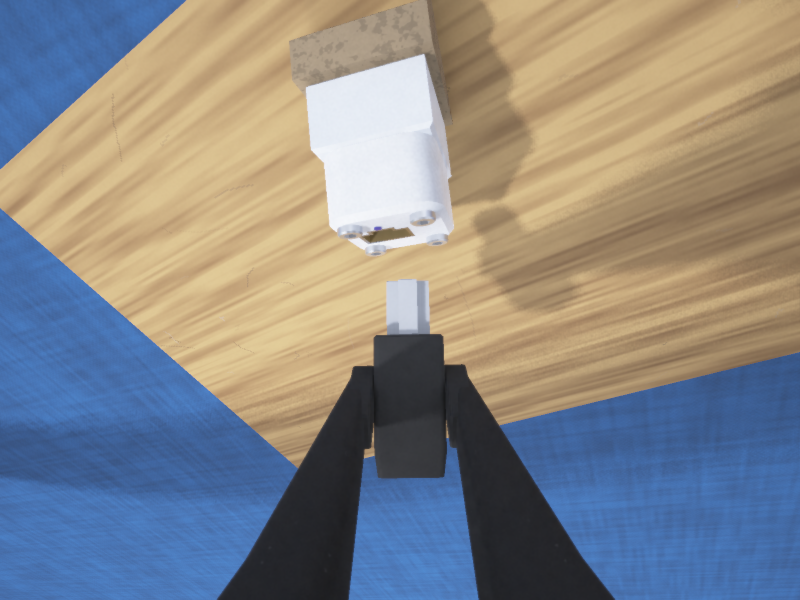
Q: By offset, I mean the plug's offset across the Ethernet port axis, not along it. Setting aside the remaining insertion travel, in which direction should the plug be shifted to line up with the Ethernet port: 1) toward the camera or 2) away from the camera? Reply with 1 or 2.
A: 1

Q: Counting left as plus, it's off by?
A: -4.2 mm

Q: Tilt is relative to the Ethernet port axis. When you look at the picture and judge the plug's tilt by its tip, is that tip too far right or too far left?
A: The tip is too far right.

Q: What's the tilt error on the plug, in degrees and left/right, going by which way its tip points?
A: 5° right

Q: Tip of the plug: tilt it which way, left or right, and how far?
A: 5° to the left
